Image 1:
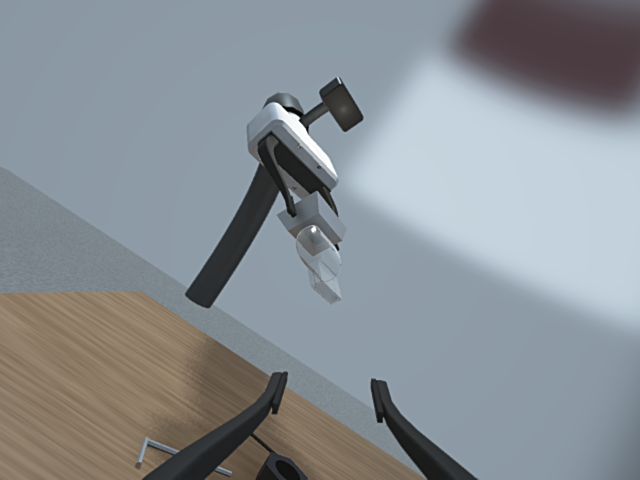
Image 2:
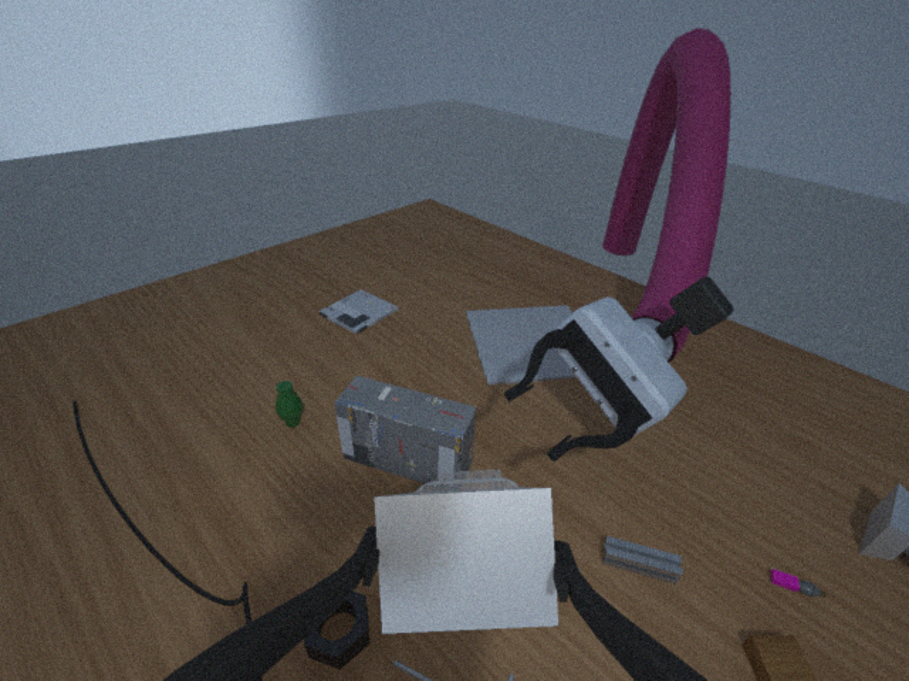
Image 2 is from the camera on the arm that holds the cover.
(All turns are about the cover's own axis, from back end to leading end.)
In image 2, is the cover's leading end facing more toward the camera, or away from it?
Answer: Away

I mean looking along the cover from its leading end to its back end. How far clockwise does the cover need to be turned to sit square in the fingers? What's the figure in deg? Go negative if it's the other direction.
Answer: -7

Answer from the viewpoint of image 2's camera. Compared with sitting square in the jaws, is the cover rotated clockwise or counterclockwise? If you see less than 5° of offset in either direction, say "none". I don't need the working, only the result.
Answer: Counterclockwise
